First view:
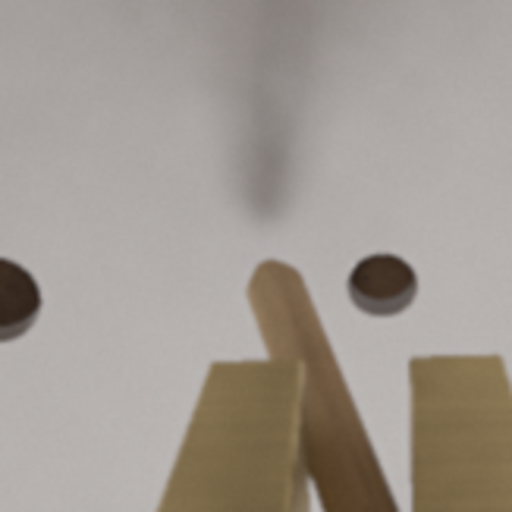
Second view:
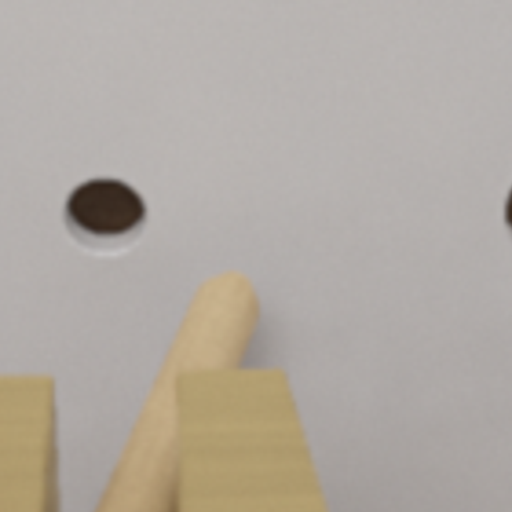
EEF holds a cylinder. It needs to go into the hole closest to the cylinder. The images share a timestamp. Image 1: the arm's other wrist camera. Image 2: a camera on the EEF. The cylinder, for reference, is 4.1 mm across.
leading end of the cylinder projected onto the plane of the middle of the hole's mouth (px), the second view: (234, 261)
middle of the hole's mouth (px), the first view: (382, 285)
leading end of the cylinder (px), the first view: (269, 273)
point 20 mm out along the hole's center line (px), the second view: (86, 374)
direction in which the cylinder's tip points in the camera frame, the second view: [0.20, -0.35, 0.92]
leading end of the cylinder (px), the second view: (234, 288)
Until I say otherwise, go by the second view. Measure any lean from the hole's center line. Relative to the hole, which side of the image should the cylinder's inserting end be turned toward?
Left
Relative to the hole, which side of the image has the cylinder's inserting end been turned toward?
Right
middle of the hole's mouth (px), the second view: (104, 217)
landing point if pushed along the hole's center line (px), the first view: (271, 250)
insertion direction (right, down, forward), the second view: [0.00, -0.35, 0.94]
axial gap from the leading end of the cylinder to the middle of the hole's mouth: 4 mm
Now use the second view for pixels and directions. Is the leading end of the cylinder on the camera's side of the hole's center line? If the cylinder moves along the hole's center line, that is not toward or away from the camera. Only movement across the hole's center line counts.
no
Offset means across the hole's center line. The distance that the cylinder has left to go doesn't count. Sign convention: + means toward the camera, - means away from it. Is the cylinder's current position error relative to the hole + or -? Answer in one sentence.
The error is -.
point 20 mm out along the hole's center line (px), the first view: (390, 430)
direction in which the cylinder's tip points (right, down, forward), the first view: [-0.25, -0.35, 0.91]
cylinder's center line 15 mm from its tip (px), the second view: (181, 411)
